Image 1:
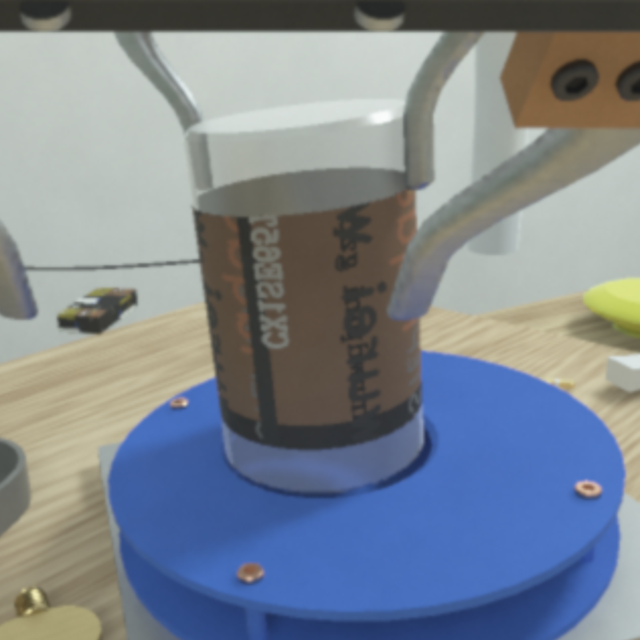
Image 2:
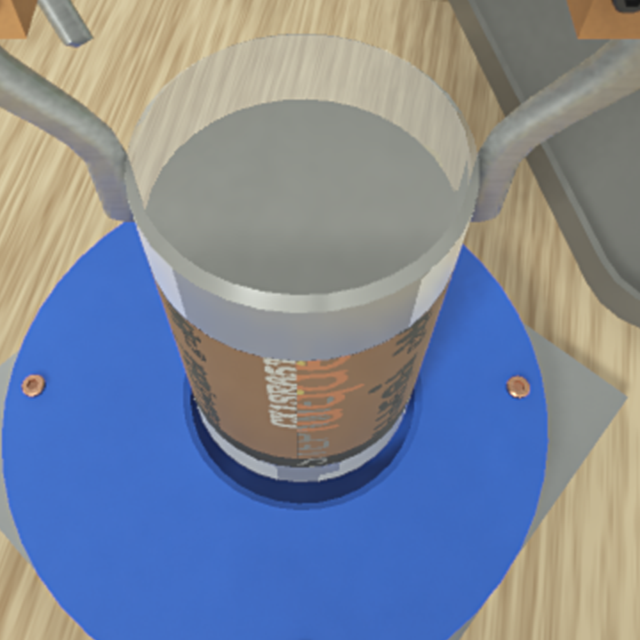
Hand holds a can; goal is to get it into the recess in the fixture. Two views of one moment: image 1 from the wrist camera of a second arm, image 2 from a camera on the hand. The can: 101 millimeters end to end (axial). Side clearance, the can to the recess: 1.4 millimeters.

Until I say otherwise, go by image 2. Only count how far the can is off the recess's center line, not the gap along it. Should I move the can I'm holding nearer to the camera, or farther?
I should move it nearer.

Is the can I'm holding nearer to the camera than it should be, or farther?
It's farther than it should be.

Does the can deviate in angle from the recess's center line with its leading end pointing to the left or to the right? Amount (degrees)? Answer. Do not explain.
0°

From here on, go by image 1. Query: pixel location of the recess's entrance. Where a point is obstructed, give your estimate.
(327, 438)

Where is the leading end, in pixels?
(322, 443)

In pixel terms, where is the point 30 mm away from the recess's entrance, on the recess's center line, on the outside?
(320, 352)

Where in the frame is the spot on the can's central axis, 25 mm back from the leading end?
(316, 371)

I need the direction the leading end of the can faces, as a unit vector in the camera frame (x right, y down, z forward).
[0.13, 0.92, 0.37]

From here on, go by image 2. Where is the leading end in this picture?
(302, 375)

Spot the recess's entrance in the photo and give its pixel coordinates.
(302, 386)

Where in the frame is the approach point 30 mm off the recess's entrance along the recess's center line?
(302, 342)

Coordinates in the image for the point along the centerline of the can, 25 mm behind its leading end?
(302, 337)

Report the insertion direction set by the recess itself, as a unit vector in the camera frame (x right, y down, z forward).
[0.00, 0.53, 0.85]

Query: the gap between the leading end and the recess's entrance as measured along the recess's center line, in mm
0

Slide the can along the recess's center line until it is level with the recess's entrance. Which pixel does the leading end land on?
(302, 375)

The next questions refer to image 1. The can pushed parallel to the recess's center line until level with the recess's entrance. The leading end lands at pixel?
(322, 443)
